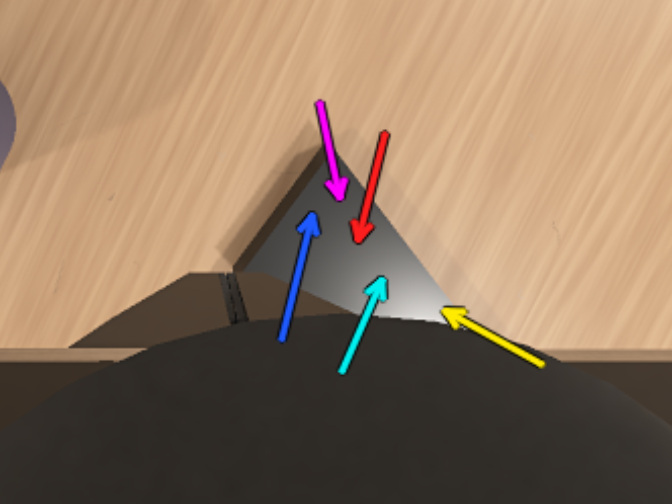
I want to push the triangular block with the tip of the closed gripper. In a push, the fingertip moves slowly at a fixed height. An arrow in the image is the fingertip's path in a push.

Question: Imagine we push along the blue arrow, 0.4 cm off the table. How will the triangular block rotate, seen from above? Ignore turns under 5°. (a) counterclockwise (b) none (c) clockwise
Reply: c
